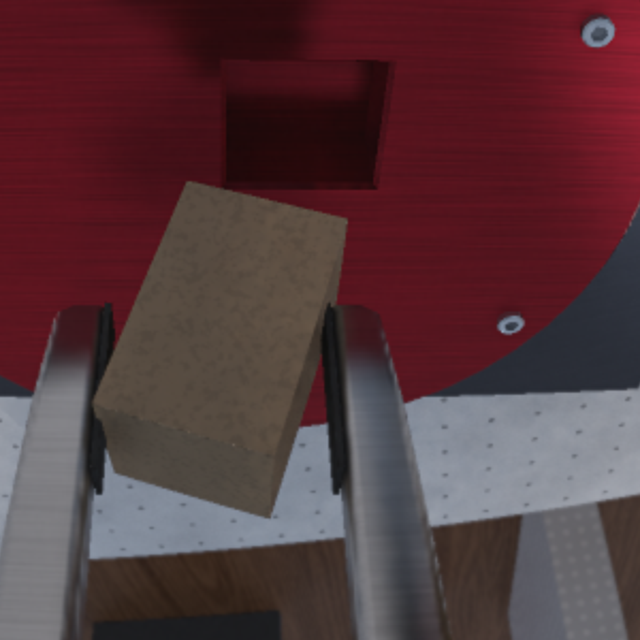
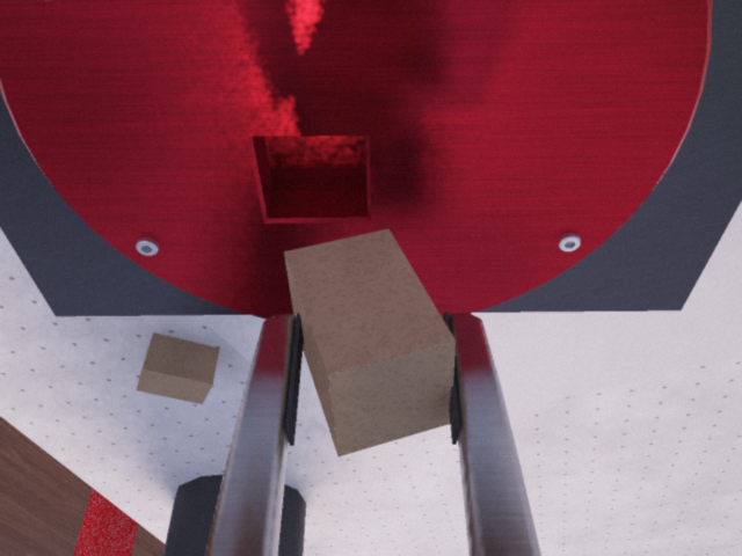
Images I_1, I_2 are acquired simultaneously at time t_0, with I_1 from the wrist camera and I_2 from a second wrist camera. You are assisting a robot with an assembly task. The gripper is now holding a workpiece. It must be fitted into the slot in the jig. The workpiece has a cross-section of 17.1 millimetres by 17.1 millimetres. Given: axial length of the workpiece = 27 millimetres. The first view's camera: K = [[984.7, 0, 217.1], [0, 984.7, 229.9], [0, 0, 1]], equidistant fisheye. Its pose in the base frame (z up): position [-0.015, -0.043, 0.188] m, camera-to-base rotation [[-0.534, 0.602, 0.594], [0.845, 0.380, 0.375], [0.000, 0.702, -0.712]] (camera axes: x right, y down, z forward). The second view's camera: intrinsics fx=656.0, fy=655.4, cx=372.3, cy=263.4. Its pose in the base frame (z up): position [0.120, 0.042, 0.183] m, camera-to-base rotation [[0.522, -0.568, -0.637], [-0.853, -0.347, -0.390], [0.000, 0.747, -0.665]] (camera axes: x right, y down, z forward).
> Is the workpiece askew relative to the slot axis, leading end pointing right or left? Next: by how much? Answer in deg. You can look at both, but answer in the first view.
right, 19°
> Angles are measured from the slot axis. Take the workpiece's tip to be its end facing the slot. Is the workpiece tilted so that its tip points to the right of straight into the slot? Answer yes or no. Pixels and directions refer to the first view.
yes
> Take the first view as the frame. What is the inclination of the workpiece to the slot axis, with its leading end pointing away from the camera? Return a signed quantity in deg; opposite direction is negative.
-8
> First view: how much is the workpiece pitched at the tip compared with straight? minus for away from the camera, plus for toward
+8°
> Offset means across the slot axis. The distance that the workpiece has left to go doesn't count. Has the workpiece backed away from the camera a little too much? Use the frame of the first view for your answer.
No
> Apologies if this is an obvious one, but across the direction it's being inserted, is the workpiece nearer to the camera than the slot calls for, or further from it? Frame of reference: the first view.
nearer
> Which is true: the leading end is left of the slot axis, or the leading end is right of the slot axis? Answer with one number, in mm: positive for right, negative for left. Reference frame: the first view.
-5.7
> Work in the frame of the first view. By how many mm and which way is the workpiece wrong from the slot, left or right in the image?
5.7 mm left
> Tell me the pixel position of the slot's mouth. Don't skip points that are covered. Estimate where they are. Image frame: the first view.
x=304, y=128
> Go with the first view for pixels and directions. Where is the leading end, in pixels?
x=265, y=246
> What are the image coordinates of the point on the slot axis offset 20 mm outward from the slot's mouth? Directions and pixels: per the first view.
x=316, y=238
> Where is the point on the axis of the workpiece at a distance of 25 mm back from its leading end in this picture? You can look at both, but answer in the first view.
x=192, y=449
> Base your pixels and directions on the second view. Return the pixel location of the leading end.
x=341, y=281
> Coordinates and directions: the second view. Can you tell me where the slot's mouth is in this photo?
x=313, y=182
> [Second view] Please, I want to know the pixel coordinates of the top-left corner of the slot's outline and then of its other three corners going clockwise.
x=251, y=139, x=365, y=138, x=367, y=219, x=267, y=220
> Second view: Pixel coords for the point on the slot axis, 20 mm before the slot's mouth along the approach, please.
x=306, y=261
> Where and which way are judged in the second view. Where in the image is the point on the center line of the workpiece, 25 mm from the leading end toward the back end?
x=390, y=391
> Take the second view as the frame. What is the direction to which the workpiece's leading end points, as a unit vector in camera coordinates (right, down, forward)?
[-0.31, -0.58, 0.75]
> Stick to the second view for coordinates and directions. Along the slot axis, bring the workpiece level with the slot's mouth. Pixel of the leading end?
x=345, y=188
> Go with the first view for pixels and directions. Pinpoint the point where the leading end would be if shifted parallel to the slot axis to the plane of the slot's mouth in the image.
x=259, y=117
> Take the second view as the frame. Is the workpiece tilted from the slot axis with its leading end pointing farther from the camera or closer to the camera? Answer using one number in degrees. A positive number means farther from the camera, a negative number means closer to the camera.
12
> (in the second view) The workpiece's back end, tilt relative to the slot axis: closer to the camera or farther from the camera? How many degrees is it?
closer, 12°
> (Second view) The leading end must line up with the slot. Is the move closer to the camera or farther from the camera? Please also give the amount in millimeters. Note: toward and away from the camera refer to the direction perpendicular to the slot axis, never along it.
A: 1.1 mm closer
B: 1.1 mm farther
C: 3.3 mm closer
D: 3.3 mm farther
A
